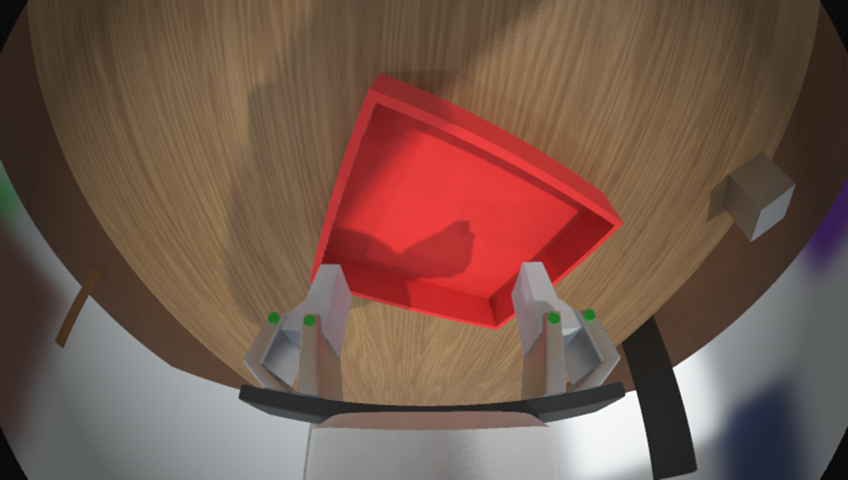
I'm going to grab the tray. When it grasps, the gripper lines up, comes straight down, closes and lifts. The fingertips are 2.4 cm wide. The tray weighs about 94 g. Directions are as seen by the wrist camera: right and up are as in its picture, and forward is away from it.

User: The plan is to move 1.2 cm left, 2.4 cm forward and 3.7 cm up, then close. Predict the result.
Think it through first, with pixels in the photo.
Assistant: Open fingertips: (336, 205) and (479, 202)
Their height above the table: 1.1 cm
Way in: a finger hits the tray at (319, 242).
Answer: A finger hits the tray on the way in.

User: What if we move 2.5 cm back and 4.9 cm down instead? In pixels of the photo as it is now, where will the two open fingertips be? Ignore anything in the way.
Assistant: (338, 407) and (526, 406)
